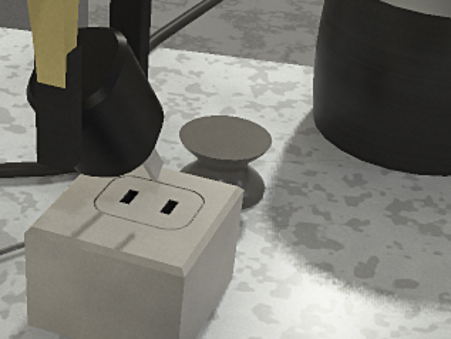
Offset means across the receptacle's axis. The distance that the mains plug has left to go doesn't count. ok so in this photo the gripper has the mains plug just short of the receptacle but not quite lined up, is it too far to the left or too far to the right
too far to the left
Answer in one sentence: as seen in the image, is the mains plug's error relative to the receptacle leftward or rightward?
Its error is leftward.
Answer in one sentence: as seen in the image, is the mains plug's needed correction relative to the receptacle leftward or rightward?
Its needed correction is rightward.
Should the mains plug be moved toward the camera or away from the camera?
toward the camera
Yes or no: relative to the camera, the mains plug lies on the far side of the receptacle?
Yes
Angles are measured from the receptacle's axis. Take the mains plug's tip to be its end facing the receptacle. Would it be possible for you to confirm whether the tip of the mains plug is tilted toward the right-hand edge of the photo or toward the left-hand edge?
It is tilted toward the right-hand edge.
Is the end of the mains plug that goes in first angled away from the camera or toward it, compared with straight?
away
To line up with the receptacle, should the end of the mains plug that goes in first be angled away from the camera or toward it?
toward
